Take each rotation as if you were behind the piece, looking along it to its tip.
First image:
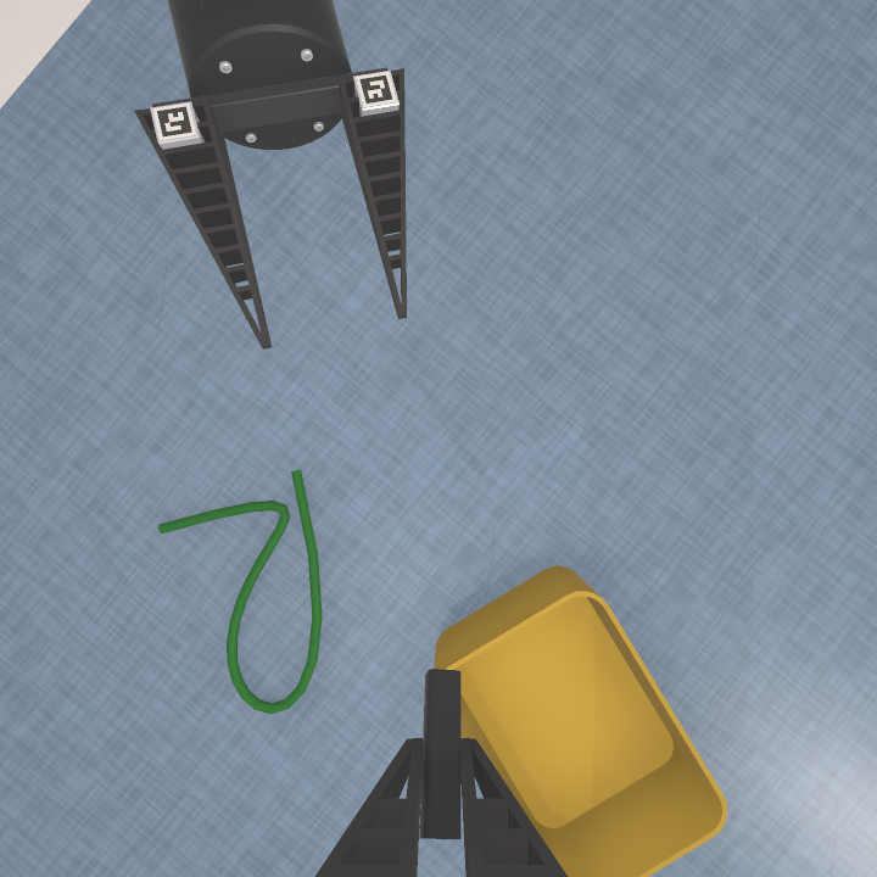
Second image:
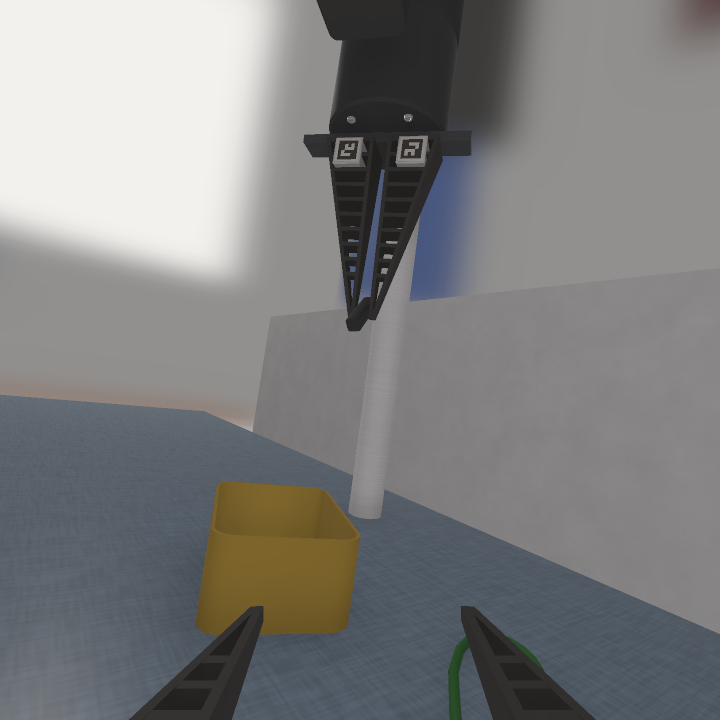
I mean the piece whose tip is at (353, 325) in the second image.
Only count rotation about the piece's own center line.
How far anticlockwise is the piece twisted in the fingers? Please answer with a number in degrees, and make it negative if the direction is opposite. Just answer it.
-11
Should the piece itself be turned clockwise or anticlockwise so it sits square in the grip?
Anticlockwise
